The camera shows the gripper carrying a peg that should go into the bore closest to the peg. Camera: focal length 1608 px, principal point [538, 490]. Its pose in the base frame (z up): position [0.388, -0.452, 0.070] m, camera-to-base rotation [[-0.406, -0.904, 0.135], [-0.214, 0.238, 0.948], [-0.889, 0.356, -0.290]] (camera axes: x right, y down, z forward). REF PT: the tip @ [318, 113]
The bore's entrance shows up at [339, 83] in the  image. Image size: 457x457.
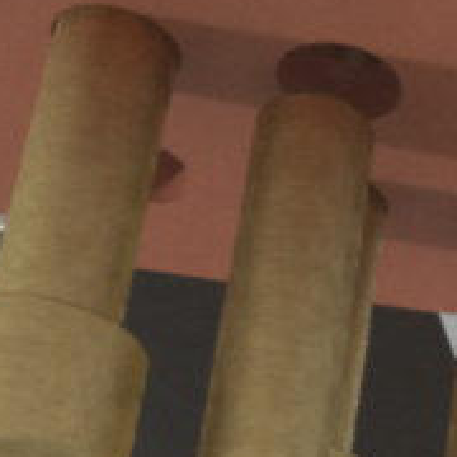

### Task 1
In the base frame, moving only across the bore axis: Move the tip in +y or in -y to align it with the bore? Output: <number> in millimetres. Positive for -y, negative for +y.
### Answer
3
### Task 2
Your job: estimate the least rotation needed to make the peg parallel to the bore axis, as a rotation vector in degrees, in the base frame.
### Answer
[0, 1, 0]
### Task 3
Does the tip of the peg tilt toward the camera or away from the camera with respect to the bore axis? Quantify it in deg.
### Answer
away, 0.1 degrees
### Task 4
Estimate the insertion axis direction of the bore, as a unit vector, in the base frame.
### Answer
[0.85, 0.13, -0.52]
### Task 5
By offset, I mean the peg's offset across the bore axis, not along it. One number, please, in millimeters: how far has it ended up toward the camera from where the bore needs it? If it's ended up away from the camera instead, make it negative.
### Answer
-3 mm
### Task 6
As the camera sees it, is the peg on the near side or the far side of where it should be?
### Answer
the far side
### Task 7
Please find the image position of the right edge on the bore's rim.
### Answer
[402, 96]
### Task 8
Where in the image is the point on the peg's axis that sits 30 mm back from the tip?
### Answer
[274, 392]
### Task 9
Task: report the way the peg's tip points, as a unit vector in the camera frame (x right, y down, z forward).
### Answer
[0.08, -0.92, 0.39]
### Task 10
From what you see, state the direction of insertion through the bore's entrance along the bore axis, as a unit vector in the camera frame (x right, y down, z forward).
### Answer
[0.09, -0.92, 0.39]
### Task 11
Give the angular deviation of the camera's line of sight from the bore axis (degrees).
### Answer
53.9 degrees
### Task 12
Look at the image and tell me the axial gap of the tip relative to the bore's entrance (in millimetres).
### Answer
2 mm
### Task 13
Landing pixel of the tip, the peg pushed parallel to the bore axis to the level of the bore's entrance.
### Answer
[320, 101]
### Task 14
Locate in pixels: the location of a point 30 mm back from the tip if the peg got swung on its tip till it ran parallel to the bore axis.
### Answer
[271, 391]
